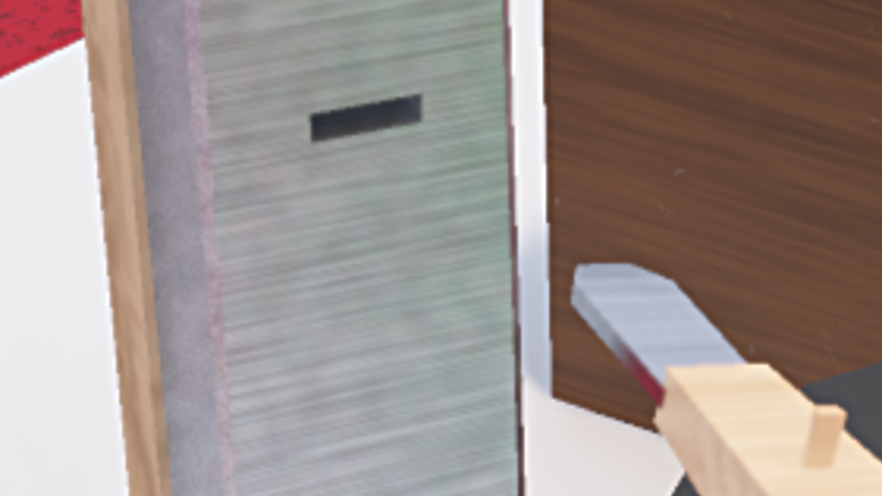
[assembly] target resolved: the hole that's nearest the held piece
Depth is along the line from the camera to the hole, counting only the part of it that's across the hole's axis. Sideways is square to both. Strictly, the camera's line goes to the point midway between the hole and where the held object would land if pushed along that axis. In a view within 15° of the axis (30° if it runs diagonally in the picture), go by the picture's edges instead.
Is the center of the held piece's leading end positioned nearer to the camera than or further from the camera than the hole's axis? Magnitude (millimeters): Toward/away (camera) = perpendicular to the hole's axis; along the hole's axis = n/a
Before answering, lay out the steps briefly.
Tip at x=602, y=269, hole at x=366, y=118
Gap along the axis ≈ 25.1 mm
Pushed straight in, it lands at x=475, y=92
Its miss has a component of 36.7 px further from the camera
Scale that way ≈ 12.22 px/mm
Offset = 36.7 / 12.22 = 3.0 mm
Answer: 3.0 mm further
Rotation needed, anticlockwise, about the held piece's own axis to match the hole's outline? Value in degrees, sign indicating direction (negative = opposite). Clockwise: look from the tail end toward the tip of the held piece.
14
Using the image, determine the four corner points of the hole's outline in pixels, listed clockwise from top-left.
x=309, y=114, x=421, y=93, x=422, y=122, x=311, y=143
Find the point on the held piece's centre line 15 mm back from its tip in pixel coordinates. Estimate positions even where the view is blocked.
x=701, y=382
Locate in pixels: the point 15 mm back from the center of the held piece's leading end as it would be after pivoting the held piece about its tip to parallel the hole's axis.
x=689, y=390
